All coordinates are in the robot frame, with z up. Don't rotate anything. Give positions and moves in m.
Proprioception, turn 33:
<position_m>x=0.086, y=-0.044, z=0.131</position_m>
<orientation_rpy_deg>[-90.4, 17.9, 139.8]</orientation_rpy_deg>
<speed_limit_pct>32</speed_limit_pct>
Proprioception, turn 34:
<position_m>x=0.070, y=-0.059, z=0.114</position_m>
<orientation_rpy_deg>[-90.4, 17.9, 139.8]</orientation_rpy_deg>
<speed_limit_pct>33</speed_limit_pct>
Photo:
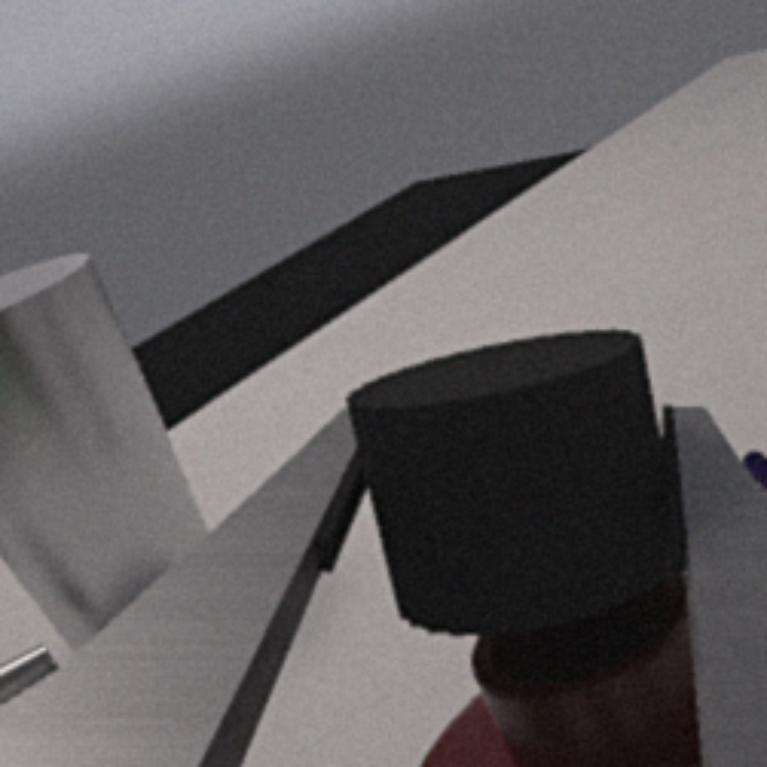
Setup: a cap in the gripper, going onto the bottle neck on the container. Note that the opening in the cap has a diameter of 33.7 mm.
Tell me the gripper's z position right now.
0.114 m

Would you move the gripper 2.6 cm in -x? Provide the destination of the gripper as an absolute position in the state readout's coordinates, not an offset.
x=0.044, y=-0.059, z=0.114

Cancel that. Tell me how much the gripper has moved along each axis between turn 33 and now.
x=-0.016, y=-0.015, z=-0.017
